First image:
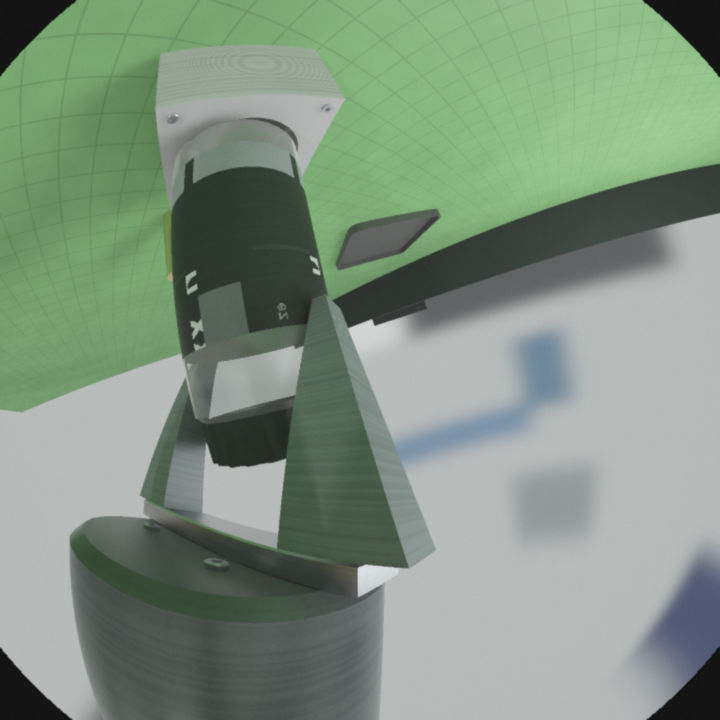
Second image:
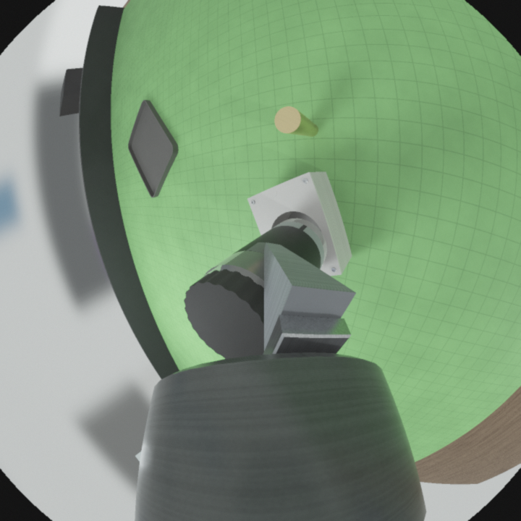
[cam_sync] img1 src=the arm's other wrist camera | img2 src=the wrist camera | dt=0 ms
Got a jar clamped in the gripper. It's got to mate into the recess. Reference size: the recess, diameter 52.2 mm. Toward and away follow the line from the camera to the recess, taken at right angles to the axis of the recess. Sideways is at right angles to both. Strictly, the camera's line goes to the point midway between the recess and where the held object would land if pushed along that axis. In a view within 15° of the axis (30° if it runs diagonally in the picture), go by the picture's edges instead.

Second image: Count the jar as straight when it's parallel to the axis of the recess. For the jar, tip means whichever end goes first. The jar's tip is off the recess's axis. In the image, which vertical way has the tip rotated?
Up
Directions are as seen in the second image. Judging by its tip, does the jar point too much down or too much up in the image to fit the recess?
up
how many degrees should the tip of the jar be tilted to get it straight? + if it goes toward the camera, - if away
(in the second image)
+6.4°
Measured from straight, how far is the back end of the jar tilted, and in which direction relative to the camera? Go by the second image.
6.4°, toward the camera
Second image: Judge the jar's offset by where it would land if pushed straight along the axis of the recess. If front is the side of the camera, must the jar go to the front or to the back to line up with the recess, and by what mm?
To the back, 1.4 mm.
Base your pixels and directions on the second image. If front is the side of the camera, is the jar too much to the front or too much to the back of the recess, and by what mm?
Too much to the front, 1.4 mm.
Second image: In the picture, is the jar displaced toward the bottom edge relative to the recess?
Yes
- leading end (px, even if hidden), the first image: (235, 162)
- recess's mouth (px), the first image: (239, 161)
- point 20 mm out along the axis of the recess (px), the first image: (248, 196)
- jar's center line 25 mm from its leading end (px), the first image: (238, 209)
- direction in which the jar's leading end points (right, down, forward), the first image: [-0.23, -0.97, 0.00]
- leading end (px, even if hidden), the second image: (298, 246)
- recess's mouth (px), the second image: (295, 240)
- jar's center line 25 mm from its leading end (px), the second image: (288, 257)
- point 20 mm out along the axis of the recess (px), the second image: (284, 248)
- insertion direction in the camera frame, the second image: [0.57, -0.38, 0.73]
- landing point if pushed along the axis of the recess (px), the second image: (300, 245)
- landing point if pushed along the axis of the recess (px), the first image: (233, 155)
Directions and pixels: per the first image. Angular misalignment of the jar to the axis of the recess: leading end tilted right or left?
right
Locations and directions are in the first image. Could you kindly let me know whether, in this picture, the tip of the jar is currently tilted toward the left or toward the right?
The tip is tilted toward the right.
